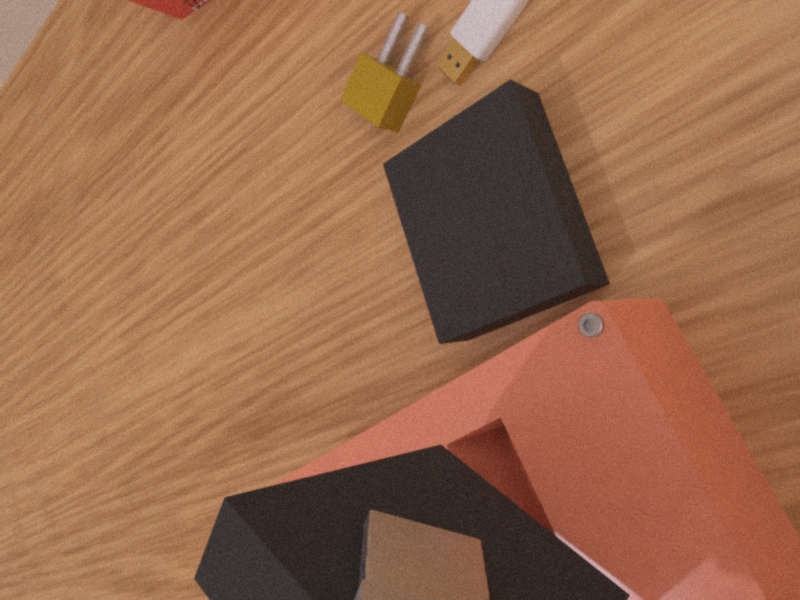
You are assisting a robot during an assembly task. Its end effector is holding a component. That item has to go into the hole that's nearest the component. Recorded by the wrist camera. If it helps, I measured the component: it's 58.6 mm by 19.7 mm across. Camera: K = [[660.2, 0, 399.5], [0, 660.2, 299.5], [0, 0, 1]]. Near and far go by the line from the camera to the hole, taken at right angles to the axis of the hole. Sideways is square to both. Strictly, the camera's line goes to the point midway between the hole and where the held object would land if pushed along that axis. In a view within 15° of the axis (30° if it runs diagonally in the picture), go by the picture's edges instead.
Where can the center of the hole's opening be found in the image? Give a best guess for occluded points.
[517, 532]
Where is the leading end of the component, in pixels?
[509, 543]
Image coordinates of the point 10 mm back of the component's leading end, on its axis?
[489, 553]
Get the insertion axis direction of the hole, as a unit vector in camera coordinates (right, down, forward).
[0.62, -0.02, 0.78]
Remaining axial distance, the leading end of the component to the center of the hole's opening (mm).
16.8 mm
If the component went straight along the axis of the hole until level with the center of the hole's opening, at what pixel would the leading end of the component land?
[540, 524]
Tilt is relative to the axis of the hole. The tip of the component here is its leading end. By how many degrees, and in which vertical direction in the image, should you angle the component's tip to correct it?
2° up
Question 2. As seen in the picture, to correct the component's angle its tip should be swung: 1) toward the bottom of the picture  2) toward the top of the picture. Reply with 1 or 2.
2
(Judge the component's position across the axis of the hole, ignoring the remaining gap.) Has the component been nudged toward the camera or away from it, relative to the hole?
Toward it
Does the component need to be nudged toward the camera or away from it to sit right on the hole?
Away from it
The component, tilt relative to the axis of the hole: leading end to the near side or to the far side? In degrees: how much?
2 degrees to the far side
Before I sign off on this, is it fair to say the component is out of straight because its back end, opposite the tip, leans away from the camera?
No
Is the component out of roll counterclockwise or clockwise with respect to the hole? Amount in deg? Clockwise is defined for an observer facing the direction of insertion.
34 degrees counterclockwise
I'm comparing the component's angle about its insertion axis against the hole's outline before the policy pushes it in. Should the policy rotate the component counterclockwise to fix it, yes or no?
No.
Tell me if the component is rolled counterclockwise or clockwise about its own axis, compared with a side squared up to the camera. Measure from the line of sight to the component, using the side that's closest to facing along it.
counterclockwise
